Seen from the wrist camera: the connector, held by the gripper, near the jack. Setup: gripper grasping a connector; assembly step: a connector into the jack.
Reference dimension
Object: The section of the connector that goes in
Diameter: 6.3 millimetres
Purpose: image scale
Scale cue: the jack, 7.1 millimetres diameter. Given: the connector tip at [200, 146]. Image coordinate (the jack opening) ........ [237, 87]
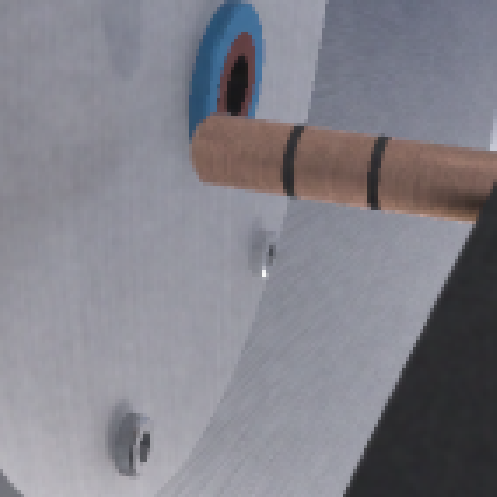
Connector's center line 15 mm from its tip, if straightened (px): [360, 174]
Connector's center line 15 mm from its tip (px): [359, 170]
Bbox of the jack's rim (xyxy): [225, 54, 248, 120]
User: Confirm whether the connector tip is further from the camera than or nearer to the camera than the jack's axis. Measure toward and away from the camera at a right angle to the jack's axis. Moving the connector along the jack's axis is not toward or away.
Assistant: Nearer
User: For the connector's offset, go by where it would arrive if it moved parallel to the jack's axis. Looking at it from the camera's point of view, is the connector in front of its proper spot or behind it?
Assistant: front
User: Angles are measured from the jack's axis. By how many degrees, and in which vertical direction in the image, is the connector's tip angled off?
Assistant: 2° down
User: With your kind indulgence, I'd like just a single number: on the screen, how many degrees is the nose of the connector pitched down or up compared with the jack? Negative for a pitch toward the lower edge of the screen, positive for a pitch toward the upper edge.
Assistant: -2°
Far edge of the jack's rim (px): [246, 89]
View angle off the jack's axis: 72°
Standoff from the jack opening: 3.3 mm
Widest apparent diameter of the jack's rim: 67 px
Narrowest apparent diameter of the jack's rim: 20 px
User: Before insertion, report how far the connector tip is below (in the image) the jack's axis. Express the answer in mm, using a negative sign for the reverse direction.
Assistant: 6.2
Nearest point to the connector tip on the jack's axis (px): [266, 92]
